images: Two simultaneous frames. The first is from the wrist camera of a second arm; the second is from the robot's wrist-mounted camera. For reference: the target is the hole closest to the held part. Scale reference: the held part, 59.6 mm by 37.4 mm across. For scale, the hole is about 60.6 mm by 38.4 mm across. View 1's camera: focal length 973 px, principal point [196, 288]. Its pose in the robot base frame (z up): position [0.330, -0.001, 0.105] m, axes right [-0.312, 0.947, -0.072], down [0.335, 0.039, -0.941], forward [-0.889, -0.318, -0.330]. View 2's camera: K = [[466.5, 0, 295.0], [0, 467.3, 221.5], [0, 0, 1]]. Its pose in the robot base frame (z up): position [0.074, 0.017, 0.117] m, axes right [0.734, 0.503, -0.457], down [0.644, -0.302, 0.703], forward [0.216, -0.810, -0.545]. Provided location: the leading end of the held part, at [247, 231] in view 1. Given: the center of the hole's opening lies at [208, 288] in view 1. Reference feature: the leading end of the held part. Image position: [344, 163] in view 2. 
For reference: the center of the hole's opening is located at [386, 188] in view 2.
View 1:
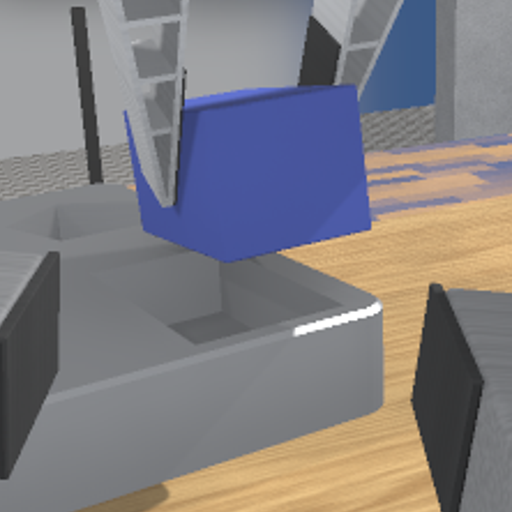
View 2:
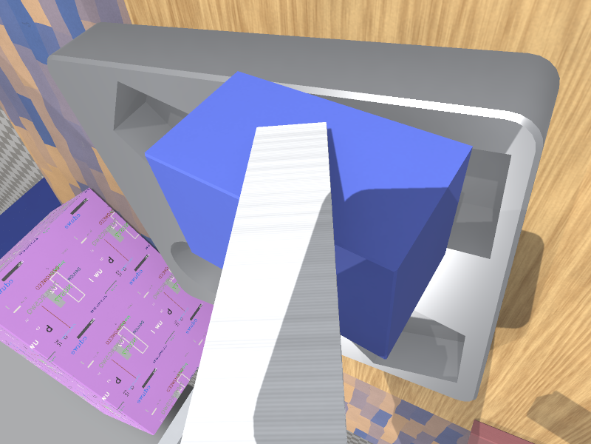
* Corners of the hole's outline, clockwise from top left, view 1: [90, 273], [217, 245], [345, 305], [195, 345]
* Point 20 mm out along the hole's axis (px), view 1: [202, 209]
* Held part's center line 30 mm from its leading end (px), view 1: [231, 113]
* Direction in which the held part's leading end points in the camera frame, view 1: [0.15, 0.96, 0.24]
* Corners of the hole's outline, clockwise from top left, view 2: [281, 117], [511, 154], [490, 259], [303, 211]
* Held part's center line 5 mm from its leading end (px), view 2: [334, 175]
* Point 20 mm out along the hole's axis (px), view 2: [359, 239]
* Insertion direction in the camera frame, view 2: [0.46, -0.70, 0.55]
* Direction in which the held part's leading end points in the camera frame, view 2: [0.55, -0.69, 0.47]
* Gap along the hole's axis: 9.9 mm
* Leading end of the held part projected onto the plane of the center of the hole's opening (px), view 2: [359, 139]
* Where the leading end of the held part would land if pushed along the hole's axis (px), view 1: [249, 267]
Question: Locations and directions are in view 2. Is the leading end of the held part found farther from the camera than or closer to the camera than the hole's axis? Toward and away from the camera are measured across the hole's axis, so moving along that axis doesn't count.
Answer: Closer
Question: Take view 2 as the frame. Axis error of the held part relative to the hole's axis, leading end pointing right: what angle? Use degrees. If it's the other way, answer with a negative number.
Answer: +6
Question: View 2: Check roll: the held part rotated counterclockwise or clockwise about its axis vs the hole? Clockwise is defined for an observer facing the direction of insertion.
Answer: Clockwise
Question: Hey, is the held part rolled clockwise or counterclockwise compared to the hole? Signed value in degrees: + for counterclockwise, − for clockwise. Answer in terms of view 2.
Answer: -6
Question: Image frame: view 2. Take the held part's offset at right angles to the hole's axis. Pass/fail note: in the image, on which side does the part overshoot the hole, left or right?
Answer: Left
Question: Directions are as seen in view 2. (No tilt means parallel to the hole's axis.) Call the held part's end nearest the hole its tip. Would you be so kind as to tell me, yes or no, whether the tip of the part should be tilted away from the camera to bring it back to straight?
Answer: Yes
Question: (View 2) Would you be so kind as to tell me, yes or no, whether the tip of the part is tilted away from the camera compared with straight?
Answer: No
